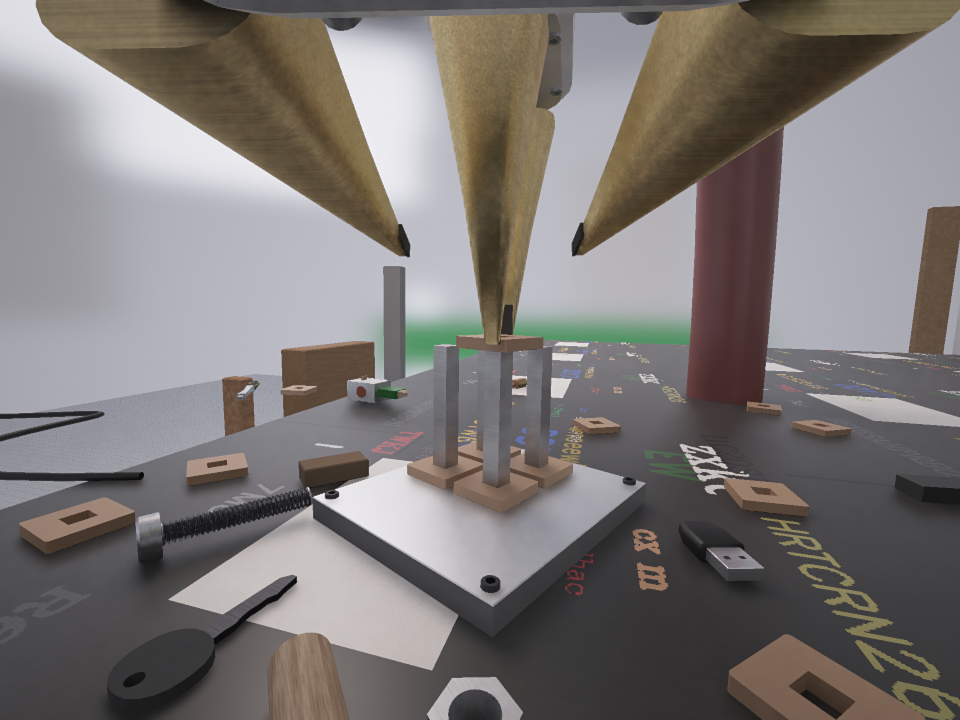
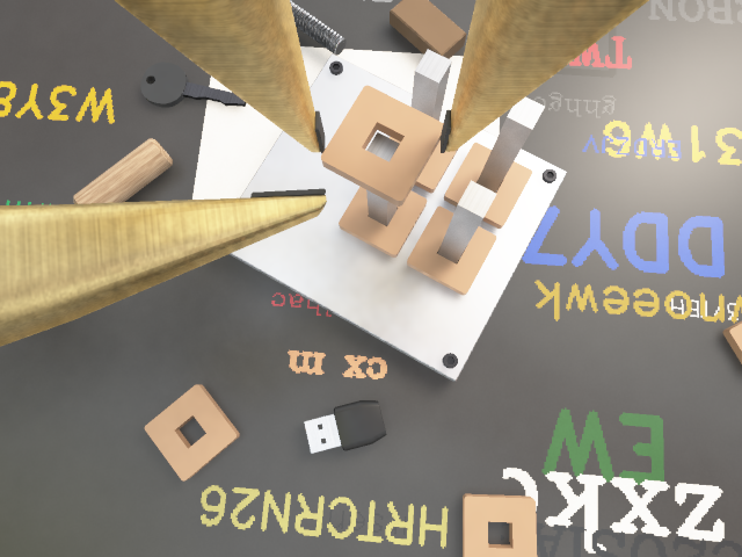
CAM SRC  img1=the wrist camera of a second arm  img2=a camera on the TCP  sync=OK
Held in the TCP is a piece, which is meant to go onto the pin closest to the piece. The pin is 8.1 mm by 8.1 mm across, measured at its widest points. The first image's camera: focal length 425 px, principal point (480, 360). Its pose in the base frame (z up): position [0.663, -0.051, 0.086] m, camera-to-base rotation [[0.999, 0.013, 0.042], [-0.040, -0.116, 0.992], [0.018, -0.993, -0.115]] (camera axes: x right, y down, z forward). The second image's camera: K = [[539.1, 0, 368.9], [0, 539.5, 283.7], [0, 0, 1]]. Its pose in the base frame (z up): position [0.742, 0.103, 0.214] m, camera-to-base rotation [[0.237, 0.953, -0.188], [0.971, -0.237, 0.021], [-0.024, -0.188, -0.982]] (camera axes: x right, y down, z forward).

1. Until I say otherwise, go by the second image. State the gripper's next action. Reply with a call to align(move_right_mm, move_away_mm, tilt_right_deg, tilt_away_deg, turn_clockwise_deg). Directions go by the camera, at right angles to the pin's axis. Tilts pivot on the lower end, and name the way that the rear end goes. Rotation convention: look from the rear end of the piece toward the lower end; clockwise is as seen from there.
align(0.0, 0.2, 0, 0, 0)

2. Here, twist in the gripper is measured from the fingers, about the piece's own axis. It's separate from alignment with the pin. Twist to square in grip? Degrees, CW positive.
-29°
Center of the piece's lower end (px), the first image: (499, 348)
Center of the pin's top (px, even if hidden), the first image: (499, 350)
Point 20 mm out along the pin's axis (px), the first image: (500, 300)
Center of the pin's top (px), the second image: (382, 150)
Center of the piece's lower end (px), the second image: (383, 149)
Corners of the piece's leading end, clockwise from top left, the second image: (366, 92), (444, 132), (400, 208), (320, 165)
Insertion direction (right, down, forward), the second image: [0.02, 0.19, 0.98]
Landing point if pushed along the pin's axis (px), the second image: (383, 150)
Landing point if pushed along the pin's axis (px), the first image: (499, 350)
